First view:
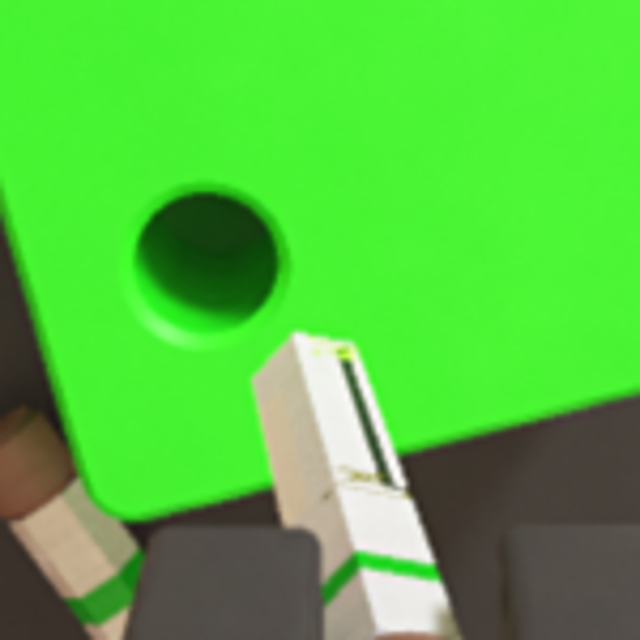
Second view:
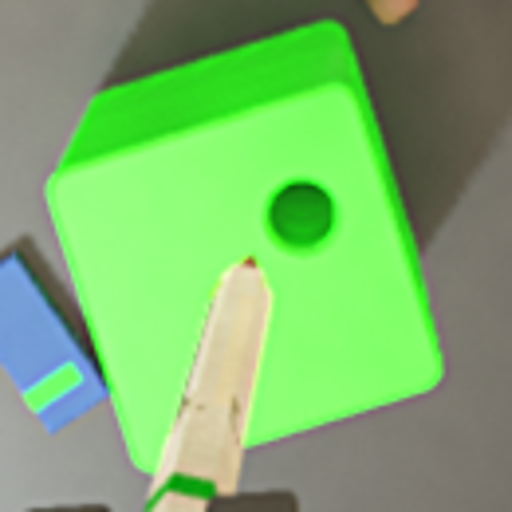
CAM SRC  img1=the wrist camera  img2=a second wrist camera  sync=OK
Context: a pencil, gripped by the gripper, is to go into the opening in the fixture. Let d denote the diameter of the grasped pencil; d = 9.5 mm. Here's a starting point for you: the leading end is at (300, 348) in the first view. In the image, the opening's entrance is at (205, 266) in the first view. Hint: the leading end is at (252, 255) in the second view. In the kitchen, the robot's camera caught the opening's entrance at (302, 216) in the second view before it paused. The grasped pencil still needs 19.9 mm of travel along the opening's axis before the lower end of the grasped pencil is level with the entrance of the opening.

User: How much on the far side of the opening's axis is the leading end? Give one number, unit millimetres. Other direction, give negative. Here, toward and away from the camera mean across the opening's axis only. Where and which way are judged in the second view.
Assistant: -1.8
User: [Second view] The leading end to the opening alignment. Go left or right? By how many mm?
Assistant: 8.6 mm right
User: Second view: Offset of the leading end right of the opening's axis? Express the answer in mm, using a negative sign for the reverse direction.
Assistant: -8.6
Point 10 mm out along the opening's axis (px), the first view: (200, 292)
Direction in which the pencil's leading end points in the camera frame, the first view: [-0.08, -0.22, 0.97]
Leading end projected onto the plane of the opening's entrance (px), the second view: (255, 205)
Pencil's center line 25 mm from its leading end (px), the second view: (232, 333)
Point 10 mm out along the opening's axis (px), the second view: (303, 240)
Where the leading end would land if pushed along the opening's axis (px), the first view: (302, 293)
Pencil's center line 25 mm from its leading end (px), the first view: (325, 436)
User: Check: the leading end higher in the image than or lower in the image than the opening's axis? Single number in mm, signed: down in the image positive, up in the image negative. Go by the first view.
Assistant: 2.4
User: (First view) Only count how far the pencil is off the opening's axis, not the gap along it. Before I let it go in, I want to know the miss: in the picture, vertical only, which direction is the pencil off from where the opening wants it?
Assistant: Down
